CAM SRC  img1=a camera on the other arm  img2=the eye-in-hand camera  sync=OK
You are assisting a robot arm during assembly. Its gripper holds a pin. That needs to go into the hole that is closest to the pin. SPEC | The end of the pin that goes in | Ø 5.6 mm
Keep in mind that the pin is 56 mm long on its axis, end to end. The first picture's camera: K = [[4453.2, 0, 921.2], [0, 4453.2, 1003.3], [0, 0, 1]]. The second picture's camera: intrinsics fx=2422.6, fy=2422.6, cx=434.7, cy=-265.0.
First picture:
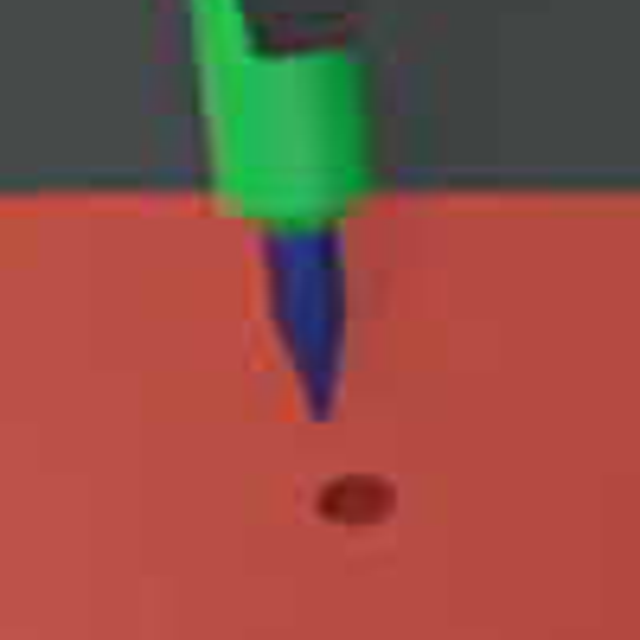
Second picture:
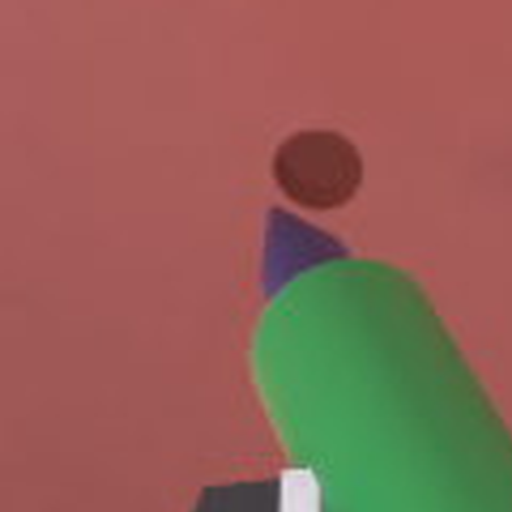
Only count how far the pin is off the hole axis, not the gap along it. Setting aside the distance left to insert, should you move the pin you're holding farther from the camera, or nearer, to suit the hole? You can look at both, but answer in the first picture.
Farther

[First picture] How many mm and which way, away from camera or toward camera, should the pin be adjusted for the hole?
1.5 mm away from the camera.

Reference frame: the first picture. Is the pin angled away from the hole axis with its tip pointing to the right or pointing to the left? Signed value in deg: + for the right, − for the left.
0

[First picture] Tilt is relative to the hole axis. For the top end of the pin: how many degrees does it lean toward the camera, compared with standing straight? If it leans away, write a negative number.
-21°

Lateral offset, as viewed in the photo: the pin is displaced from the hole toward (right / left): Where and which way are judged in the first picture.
Left

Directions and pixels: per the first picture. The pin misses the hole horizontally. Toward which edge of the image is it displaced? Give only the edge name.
left

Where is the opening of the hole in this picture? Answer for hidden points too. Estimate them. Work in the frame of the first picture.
(357, 500)

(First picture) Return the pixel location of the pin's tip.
(322, 424)

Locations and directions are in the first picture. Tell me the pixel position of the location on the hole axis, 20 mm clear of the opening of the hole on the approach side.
(334, 289)

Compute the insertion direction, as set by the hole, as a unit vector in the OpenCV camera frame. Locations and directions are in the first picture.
[-0.01, 0.67, 0.74]

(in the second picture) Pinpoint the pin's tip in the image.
(274, 211)

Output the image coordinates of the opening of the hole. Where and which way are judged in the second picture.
(318, 170)

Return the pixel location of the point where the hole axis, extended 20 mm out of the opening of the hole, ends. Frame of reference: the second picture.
(277, 331)

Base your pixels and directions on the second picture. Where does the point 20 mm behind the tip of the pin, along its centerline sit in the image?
(355, 368)

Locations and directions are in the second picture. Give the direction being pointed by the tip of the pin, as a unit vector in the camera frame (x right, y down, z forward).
[-0.29, -0.25, 0.92]

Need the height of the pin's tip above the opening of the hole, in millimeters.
8.9

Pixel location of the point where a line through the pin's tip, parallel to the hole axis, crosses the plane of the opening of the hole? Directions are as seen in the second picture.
(292, 145)

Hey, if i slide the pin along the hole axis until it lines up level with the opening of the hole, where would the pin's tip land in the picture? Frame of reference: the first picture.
(333, 516)

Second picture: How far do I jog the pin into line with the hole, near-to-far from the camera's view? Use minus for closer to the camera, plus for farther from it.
+1.3 mm

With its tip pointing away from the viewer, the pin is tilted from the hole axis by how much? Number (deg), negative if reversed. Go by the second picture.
8

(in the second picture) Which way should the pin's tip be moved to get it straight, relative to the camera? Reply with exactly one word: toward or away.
toward
